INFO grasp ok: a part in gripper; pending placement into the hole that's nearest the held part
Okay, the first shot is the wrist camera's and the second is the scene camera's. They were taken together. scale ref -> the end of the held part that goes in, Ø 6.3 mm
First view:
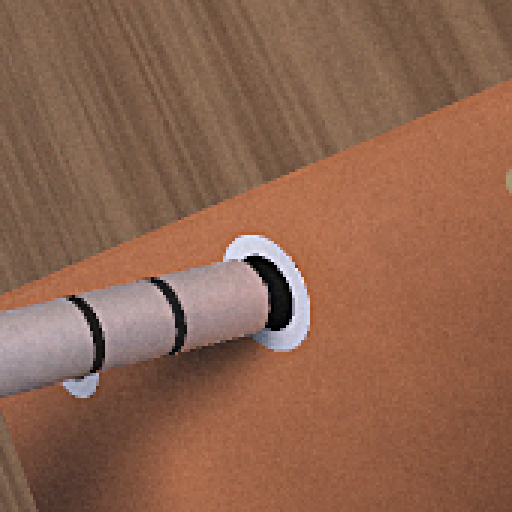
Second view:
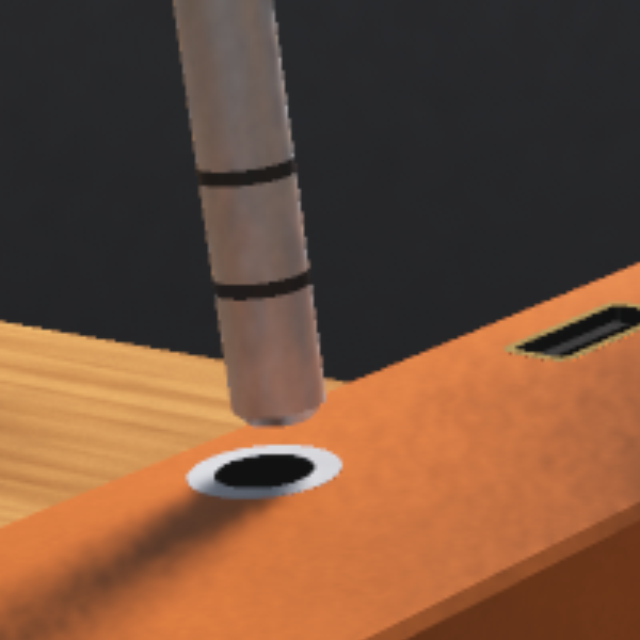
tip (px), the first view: (251, 294)
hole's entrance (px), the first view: (265, 292)
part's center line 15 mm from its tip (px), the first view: (97, 331)
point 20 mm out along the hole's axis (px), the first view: (68, 357)
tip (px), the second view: (280, 417)
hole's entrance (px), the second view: (264, 471)
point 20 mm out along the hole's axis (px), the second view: (235, 179)
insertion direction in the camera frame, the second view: [0.05, 0.94, 0.33]
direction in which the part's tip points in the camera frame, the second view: [0.10, 0.95, 0.29]
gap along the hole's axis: 3.1 mm
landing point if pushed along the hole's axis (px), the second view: (285, 461)
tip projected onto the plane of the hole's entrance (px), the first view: (280, 284)
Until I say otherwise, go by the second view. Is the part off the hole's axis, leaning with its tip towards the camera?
yes
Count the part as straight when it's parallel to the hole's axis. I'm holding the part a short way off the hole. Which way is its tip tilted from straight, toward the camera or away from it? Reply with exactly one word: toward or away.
toward
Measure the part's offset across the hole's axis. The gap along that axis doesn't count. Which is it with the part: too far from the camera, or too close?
Too far from the camera, 1.7 mm.
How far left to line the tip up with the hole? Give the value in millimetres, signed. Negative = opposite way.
1.4
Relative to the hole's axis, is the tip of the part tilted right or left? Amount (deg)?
2 degrees right
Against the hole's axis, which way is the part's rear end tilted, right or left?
left
